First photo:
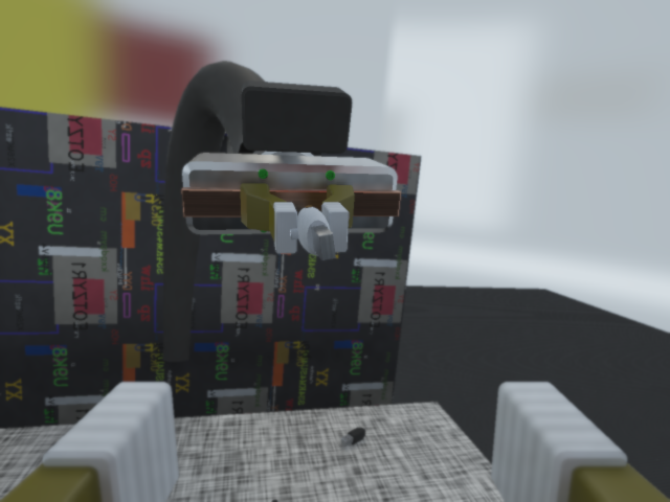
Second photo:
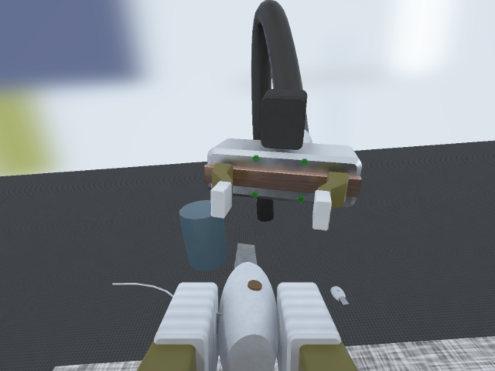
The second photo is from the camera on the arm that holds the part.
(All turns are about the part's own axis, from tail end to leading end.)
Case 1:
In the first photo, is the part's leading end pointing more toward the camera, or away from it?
Toward

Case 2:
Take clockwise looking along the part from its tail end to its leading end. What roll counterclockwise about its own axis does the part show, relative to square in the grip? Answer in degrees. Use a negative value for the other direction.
-9

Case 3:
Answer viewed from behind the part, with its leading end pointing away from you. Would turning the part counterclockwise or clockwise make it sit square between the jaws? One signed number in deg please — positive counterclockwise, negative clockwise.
+9
